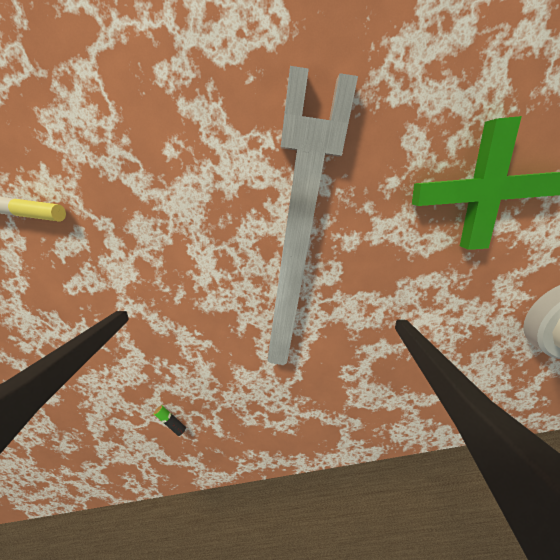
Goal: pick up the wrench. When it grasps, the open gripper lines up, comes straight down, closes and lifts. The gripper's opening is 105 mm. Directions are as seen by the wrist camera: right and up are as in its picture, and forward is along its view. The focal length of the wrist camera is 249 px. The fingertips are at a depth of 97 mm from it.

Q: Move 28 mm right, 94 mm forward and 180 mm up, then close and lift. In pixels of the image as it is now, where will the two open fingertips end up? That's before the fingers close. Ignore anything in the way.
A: (238, 65) and (375, 66)

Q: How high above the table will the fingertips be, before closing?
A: 7 mm

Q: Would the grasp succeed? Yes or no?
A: No
